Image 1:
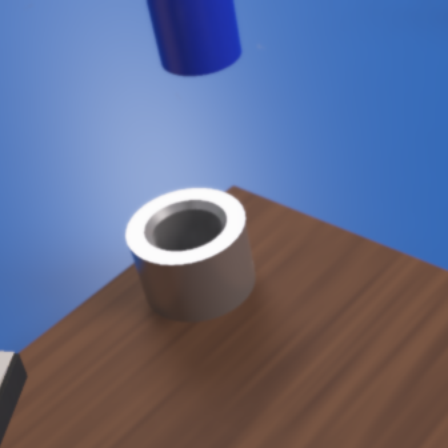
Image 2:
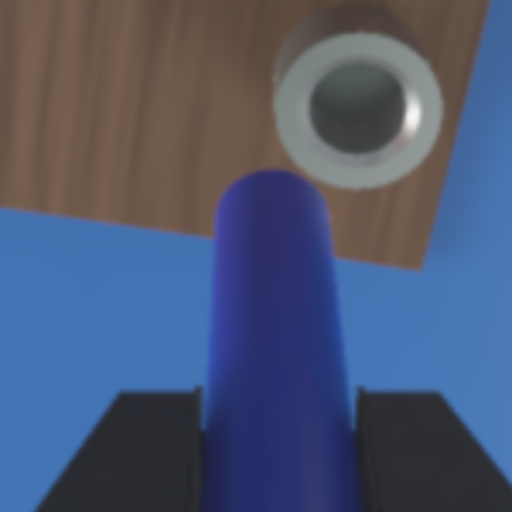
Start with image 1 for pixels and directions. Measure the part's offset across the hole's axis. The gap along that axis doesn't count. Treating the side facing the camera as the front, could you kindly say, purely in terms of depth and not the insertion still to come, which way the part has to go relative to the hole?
Toward the back
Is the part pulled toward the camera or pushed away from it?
pulled
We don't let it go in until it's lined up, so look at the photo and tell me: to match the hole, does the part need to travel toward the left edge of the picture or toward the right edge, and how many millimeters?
Toward the left edge, 9.8 mm
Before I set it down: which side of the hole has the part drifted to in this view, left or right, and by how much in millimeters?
Right, 9.8 millimeters
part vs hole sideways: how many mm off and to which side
9.8 mm, right
